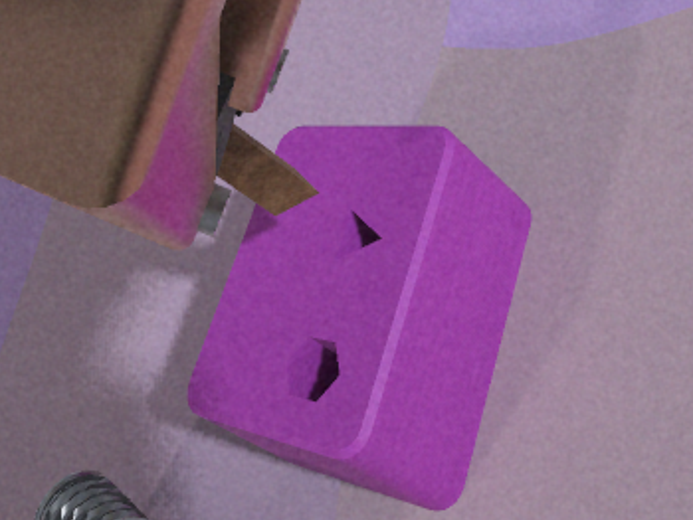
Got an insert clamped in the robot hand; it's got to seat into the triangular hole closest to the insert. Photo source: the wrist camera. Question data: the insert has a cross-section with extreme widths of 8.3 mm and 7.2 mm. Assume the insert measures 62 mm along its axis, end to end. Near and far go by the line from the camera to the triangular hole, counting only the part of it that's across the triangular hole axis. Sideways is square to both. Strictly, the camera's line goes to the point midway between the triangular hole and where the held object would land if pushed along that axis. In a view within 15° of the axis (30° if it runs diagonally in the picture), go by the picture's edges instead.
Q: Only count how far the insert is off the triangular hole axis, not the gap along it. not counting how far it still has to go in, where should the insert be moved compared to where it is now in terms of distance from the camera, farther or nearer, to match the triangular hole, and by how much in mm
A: nearer, 2 mm
